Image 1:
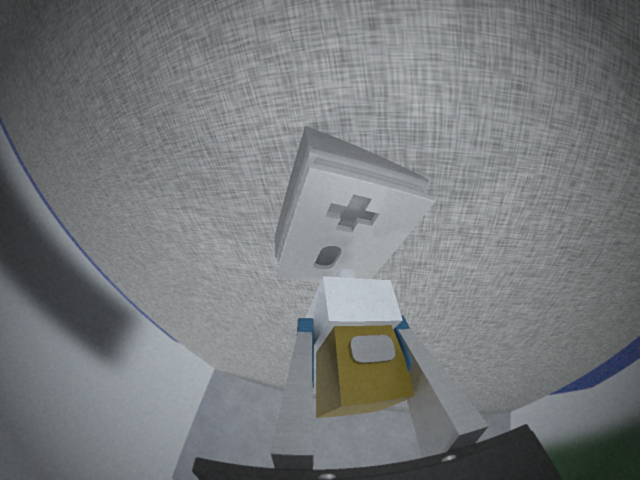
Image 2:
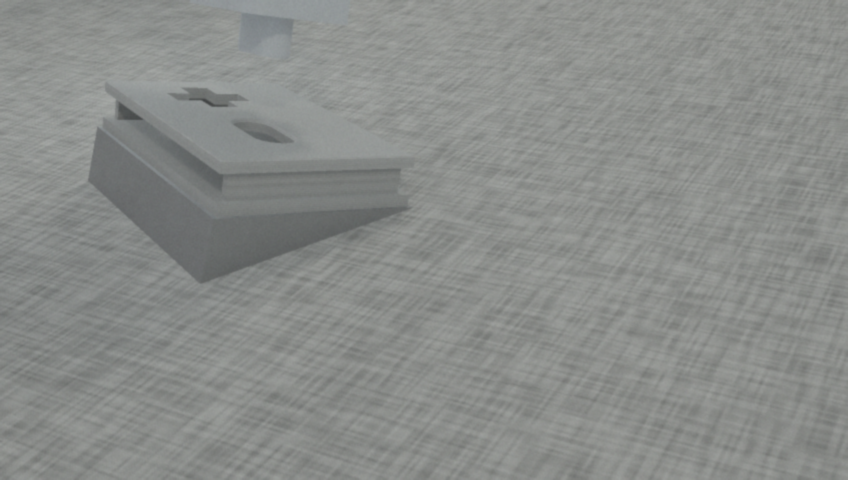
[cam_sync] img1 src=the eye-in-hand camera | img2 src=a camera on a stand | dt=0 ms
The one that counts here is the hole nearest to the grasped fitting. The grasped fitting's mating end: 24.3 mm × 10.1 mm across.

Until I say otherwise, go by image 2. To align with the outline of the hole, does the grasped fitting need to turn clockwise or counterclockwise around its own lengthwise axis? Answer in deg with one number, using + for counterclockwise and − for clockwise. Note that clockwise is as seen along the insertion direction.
-2
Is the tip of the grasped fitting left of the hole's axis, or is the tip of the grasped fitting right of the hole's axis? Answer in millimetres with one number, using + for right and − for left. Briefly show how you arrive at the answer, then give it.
Tip at (263, 54), hole at (263, 130)
Gap along the axis ≈ 22.4 mm
Pushed straight in, it lands at (255, 120)
Its miss has a component of 8.9 px left
Scale that way ≈ 3.05 px/mm
Offset = 8.9 / 3.05 = 2.9 mm
=> -2.9
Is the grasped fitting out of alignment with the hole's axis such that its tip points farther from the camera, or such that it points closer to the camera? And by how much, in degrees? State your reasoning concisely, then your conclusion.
If it were straight, the grasped fitting would be seen about 80° from end-on
It's seen about 87° from end-on
Its back end leans 87 - 80 = 7° farther from the camera, so its tip points closer to the camera
=> Closer, 7°
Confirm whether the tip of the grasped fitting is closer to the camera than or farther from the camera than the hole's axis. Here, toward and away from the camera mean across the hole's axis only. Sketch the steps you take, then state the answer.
Image 2: tip at (263, 54), hole at (263, 130)
Image 1: tip at (341, 281), hole at (327, 259)
Let g be the gap along the axis, d the offset away from image 2's camera, and s the offset to the right in image 2
s ≈ -2.9 mm
In image 2 it looks 24.8 mm out along the axis: 0.97 g + 0.25 d = 24.8
In image 1 it looks 7.2 mm across the axis (right is positive): 0.73 d + 0.68 s = 7.2
Solving: g = 22.3 mm, d = 12.6 mm
=> Farther
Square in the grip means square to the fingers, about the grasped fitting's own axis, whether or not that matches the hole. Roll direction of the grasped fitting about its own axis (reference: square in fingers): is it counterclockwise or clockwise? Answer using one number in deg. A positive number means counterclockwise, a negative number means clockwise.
-12
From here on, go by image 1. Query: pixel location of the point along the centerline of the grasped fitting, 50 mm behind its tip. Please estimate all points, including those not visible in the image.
(356, 366)
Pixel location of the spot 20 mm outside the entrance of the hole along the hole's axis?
(328, 286)
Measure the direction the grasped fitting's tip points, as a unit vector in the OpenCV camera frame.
[-0.10, -0.72, 0.69]
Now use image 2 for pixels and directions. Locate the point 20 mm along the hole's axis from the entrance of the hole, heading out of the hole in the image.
(270, 70)
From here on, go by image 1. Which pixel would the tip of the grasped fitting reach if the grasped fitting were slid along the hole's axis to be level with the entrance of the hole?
(339, 249)
